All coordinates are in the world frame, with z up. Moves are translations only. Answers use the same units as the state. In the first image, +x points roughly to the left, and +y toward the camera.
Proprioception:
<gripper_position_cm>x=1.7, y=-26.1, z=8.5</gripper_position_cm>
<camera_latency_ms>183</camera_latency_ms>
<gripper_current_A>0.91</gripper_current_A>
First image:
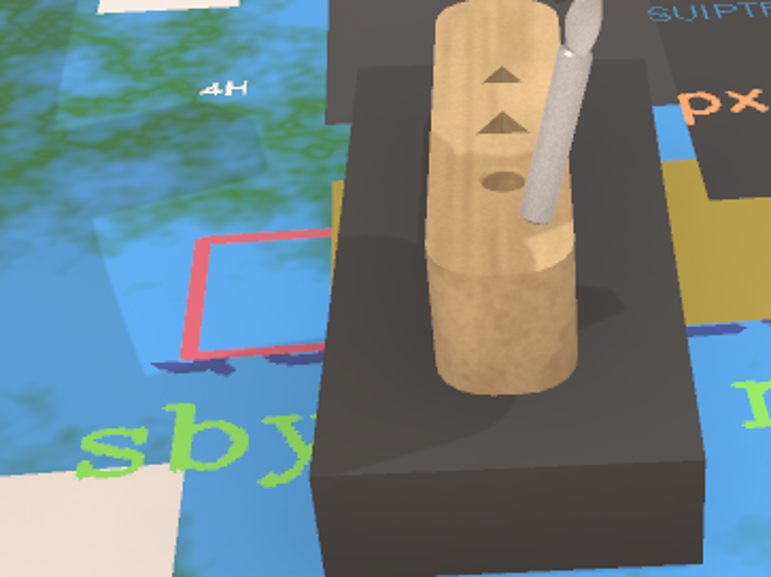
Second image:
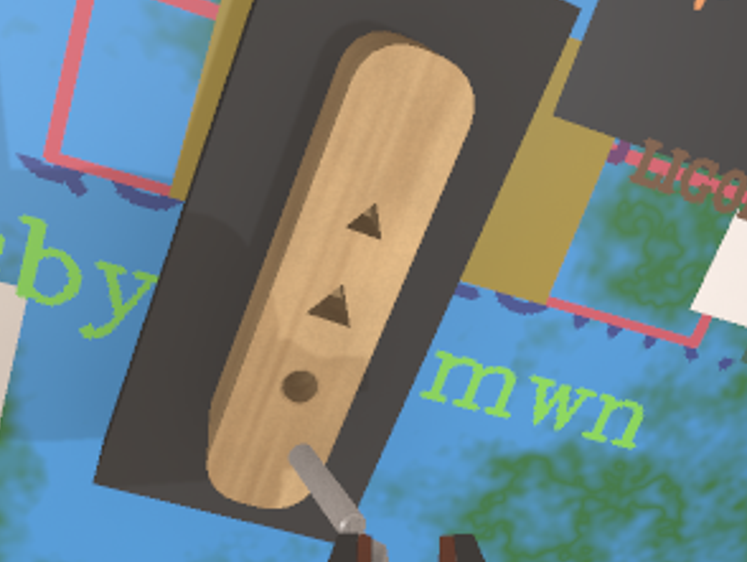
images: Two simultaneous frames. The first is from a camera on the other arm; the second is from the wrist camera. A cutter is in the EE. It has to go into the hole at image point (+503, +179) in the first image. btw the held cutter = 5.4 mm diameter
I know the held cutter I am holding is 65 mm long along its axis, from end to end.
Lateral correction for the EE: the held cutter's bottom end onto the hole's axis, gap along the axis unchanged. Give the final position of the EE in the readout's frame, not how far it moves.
x=2.3, y=-27.5, z=8.5

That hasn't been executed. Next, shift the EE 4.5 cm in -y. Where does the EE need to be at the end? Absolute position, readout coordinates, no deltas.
x=1.7, y=-30.6, z=8.5
